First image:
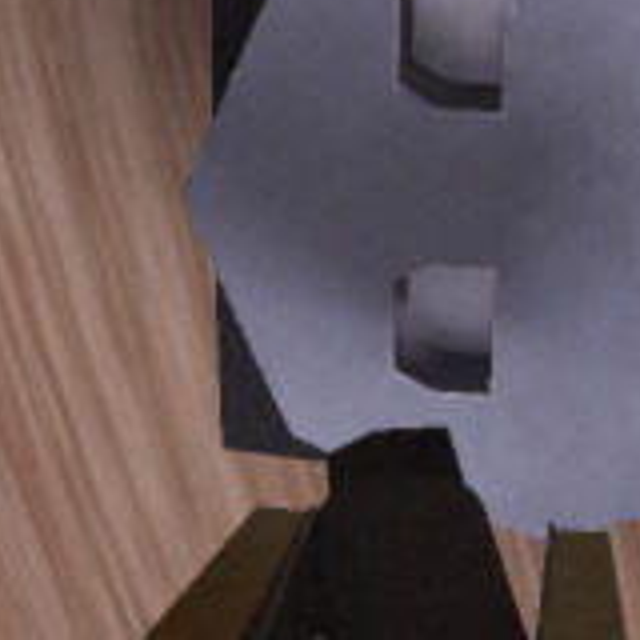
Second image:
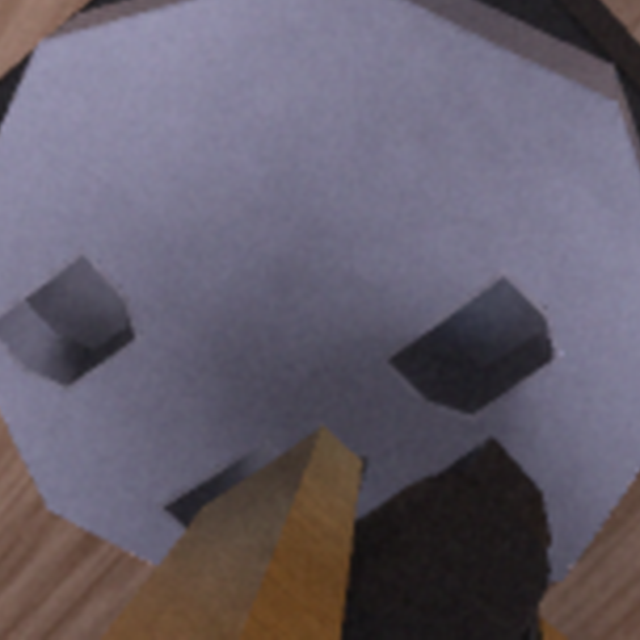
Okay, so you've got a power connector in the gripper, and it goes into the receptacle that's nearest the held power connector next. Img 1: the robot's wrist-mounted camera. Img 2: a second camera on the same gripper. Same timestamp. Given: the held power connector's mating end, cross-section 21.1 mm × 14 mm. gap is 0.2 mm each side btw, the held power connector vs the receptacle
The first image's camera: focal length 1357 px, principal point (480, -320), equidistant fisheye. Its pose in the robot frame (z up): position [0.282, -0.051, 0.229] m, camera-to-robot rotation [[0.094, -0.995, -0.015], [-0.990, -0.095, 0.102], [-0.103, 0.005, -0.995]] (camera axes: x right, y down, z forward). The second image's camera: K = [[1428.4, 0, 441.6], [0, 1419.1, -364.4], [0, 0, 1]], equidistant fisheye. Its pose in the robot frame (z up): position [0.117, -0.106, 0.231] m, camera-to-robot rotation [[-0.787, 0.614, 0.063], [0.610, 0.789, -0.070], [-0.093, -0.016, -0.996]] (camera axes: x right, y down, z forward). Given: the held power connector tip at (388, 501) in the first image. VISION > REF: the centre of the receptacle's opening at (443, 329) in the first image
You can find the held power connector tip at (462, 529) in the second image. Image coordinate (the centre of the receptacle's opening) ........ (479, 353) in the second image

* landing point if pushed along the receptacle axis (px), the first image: (437, 334)
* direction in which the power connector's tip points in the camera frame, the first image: [-0.17, 0.00, 0.99]
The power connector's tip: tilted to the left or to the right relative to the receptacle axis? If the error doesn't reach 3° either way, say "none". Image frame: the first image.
left
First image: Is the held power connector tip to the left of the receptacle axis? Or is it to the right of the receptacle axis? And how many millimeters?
left, 0.5 mm
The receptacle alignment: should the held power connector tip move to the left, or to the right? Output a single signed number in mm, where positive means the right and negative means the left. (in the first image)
0.5
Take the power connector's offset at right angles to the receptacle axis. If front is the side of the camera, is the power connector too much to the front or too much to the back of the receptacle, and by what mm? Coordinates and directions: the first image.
Too much to the back, 1.0 mm.
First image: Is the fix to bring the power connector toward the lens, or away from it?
Toward the lens, 1.0 mm.
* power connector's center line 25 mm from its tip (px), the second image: (392, 621)
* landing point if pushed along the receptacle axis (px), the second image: (487, 353)
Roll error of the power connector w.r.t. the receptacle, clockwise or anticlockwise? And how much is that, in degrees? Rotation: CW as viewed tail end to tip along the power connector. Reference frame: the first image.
anticlockwise, 2°
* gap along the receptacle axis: 44.2 mm
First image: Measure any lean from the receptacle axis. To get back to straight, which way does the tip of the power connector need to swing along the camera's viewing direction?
Toward the camera
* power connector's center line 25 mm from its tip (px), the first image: (415, 631)
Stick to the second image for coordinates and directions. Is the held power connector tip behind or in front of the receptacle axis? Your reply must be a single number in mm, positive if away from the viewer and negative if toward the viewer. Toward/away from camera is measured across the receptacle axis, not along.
-0.2
